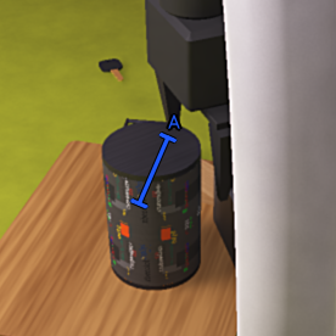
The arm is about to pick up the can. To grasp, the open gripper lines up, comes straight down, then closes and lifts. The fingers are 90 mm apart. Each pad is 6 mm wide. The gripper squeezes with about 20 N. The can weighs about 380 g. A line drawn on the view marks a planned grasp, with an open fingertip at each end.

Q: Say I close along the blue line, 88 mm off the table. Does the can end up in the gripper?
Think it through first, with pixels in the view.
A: Open fingertips: (139, 203) and (167, 137)
Way in: clear.
The fingers overlap it by 22 mm from their tips.
Width at the pads: 73 mm
Once gripped, the pads press on it head-on.
Weight: about 380 g
Center of mass: (153, 206), 1 mm horizontally from the middle of where it's gripped
The pads can hold that.
Answer: Yes
